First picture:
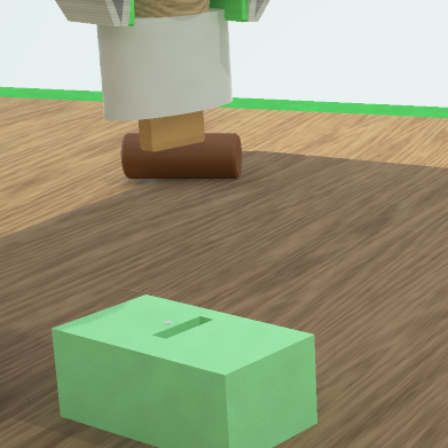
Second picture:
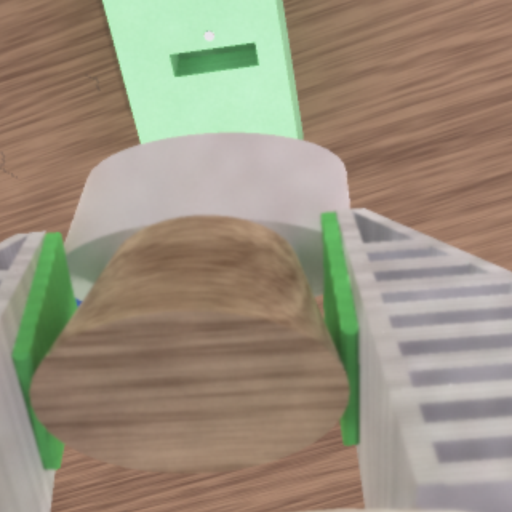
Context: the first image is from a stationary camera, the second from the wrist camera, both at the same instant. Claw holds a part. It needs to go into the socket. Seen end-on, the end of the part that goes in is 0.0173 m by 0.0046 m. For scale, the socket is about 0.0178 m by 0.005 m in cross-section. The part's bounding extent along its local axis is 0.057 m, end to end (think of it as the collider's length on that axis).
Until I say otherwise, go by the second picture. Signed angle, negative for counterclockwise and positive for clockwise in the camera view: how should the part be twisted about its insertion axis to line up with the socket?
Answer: -5°
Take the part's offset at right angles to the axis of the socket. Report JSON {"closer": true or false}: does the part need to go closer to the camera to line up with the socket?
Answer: {"closer": false}
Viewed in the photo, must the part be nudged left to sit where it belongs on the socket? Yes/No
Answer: Yes
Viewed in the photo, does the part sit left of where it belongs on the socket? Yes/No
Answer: No
